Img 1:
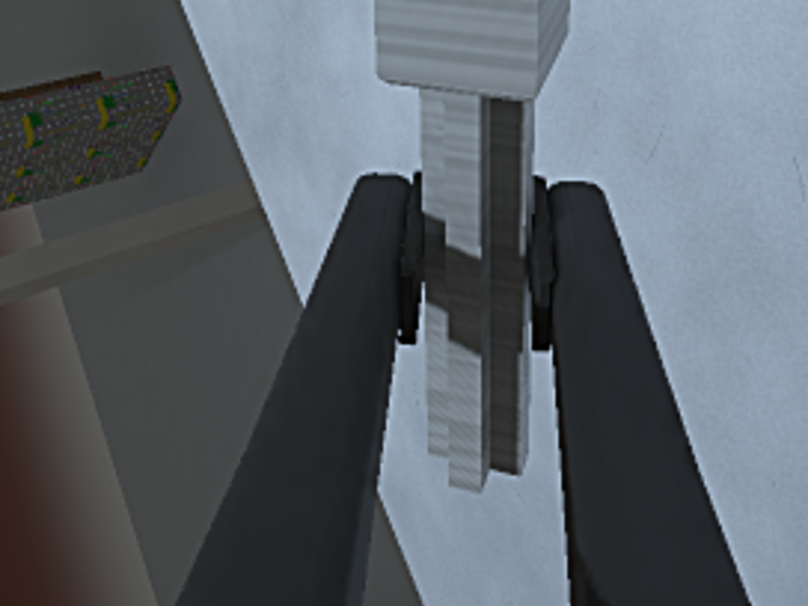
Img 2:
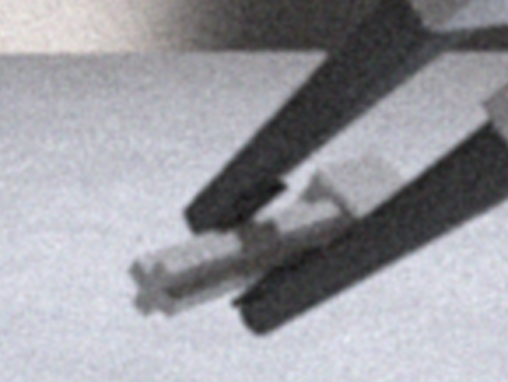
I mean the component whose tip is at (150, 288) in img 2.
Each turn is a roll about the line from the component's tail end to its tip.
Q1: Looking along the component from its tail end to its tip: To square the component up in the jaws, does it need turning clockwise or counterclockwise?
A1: counterclockwise
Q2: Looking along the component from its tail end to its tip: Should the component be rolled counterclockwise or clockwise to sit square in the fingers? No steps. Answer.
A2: counterclockwise
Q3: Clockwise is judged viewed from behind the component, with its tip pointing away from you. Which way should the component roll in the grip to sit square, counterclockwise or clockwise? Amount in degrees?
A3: counterclockwise, 15°
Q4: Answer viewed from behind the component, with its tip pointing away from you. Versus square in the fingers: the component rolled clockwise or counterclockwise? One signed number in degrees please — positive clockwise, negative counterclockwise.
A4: 15
